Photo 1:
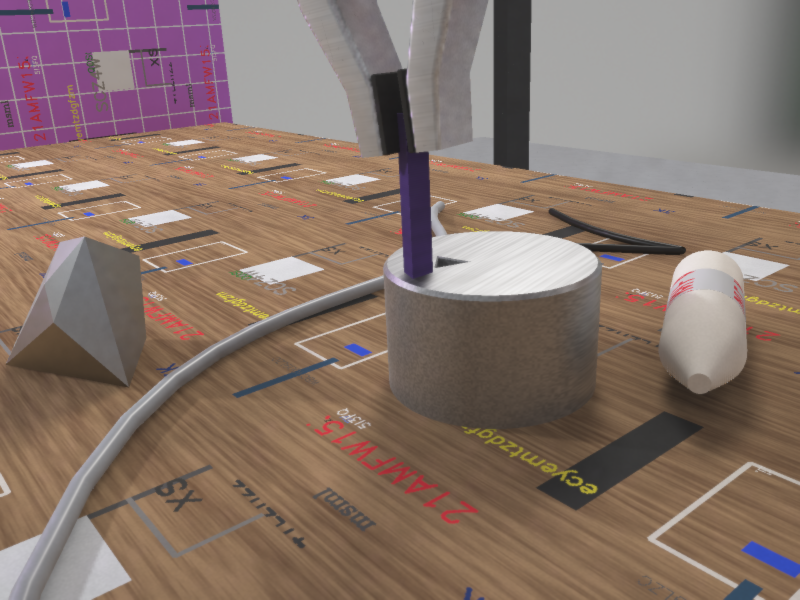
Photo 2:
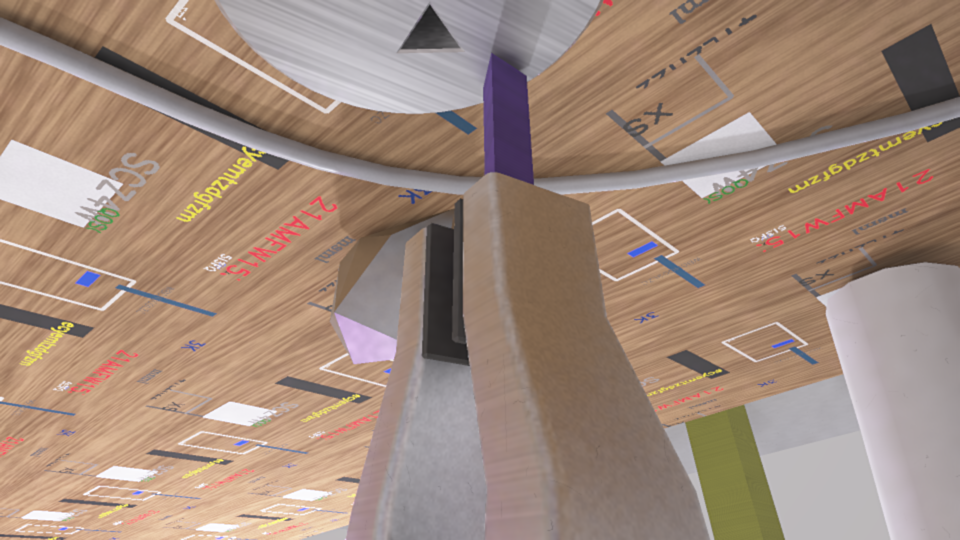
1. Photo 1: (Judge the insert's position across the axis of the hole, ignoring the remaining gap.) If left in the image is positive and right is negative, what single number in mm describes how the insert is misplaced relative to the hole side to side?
+9.7 mm
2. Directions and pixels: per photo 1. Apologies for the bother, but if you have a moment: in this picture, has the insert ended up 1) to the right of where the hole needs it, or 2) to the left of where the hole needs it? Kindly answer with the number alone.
2
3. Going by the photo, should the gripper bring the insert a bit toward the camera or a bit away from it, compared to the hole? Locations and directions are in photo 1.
A bit away from the camera, 12.8 mm.
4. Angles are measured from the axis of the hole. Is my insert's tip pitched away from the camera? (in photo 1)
No.
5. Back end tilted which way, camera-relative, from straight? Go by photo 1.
Away from the camera.
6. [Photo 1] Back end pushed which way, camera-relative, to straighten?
Toward the camera.
